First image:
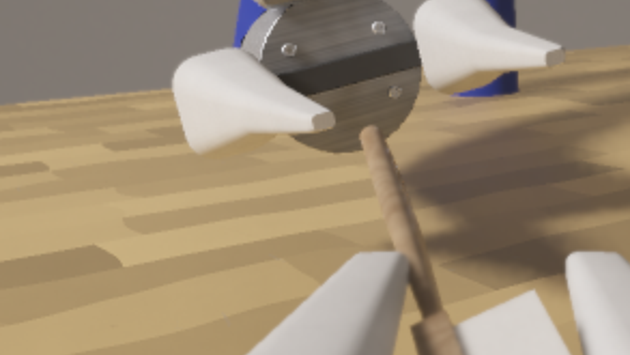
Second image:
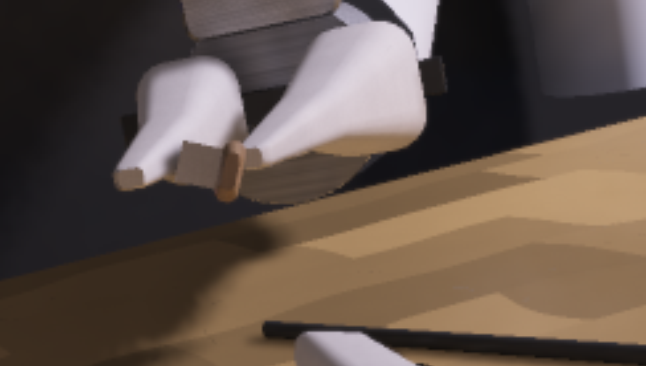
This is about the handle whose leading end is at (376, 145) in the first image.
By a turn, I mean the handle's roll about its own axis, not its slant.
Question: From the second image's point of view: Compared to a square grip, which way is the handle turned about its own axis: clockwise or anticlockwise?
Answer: clockwise
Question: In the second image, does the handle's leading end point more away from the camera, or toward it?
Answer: toward
